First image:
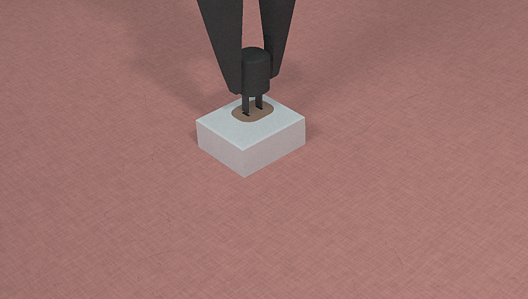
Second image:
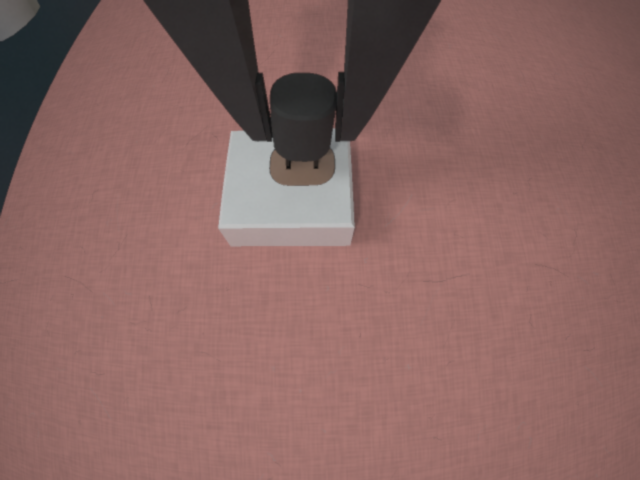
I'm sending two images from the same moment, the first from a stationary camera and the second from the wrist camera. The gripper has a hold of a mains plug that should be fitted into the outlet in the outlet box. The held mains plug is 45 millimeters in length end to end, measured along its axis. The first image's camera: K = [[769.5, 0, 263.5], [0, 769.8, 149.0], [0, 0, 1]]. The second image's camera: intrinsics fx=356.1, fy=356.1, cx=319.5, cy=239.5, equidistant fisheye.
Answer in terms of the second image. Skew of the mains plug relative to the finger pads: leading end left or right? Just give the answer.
Left
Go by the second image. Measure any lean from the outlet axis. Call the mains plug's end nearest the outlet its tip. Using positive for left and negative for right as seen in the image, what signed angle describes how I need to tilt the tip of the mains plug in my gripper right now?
-3.3°
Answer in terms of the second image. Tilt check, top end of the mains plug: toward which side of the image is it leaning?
Right
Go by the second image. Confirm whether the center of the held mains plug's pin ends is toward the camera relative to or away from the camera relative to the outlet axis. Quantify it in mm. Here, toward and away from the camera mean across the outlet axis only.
0.2 mm away
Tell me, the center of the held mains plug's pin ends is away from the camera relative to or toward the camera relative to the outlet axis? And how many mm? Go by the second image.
0.2 mm away
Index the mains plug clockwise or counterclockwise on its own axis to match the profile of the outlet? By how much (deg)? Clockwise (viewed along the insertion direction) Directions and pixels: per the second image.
0.8° counterclockwise
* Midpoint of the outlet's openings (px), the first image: (252, 110)
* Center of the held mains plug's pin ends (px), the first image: (252, 109)
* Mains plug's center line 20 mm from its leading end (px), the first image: (252, 85)
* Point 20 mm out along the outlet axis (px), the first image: (251, 87)
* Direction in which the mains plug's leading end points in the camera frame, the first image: [-0.01, 0.84, 0.55]
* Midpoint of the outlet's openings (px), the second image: (302, 162)
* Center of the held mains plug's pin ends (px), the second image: (301, 160)
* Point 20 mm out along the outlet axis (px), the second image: (300, 136)
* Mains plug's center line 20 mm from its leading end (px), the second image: (302, 134)
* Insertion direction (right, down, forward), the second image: [0.00, 0.35, 0.94]
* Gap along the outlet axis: 1.4 mm
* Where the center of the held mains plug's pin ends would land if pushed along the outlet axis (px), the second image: (301, 162)
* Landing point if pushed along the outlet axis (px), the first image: (252, 110)
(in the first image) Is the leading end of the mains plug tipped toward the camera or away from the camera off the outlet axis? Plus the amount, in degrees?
2.1° toward
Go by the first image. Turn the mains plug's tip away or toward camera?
away
